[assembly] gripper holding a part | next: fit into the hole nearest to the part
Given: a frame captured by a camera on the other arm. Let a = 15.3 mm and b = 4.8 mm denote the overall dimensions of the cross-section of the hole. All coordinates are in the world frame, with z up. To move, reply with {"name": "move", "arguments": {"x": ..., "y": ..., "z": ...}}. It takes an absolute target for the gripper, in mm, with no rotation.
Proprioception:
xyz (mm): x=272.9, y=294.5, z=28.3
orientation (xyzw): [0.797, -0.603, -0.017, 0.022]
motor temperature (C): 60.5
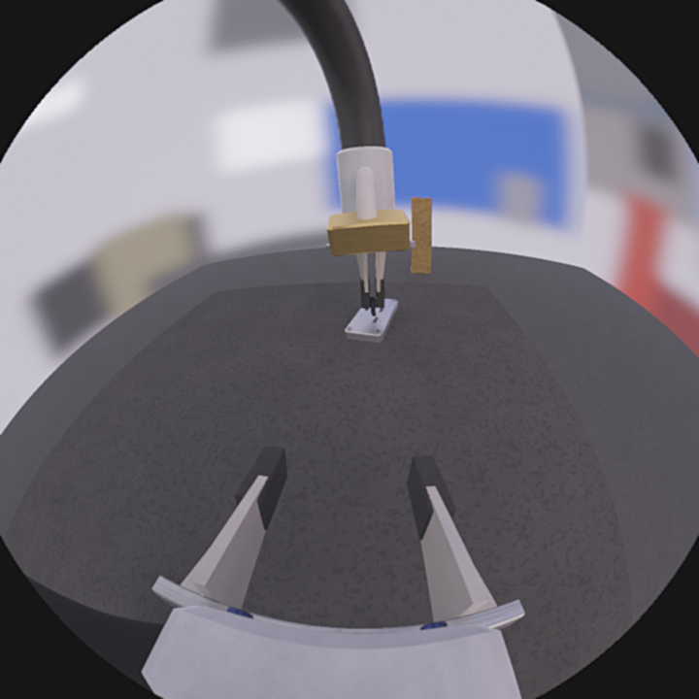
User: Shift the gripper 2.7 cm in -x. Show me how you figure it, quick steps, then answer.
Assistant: Now at x=272.9, y=294.5, z=28.3
Move by x=-27.0, y=0.0, z=0.0
x: 272.9 - 27.0 = 245.9
y: 294.5 + 0.0 = 294.5
z: 28.3 + 0.0 = 28.3
=> {"name": "move", "arguments": {"x": 245.9, "y": 294.5, "z": 28.3}}
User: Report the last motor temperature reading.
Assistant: 60.5 C
